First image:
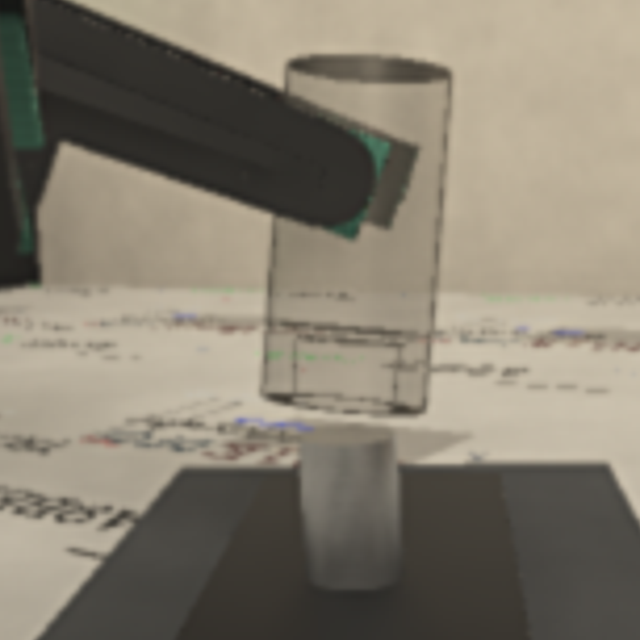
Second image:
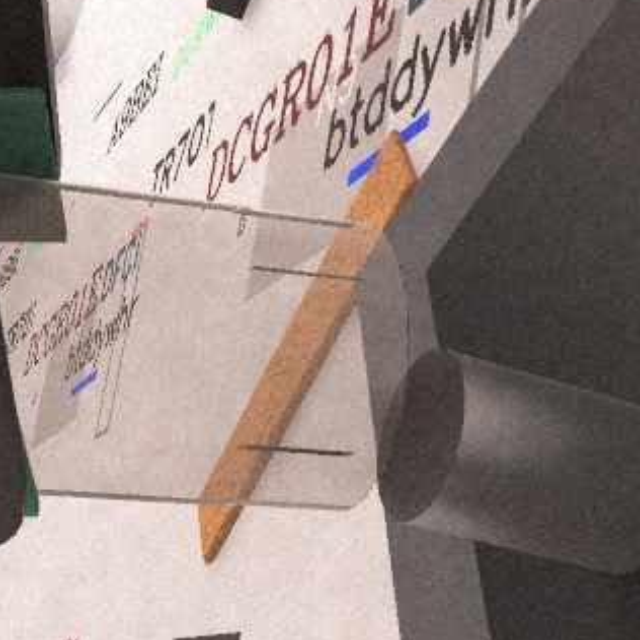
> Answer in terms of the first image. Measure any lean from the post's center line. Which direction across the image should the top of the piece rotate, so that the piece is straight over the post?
Left
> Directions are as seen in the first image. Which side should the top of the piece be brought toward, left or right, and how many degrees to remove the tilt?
Left, 8°
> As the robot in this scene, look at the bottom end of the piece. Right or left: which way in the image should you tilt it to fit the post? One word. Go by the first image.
right
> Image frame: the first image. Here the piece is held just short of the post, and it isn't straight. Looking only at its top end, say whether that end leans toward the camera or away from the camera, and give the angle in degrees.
Away from the camera, 5°
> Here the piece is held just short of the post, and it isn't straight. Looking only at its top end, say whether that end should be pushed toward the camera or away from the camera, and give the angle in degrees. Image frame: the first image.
Toward the camera, 5°
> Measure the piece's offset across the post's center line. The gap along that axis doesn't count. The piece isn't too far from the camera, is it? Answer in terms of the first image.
No, it isn't.
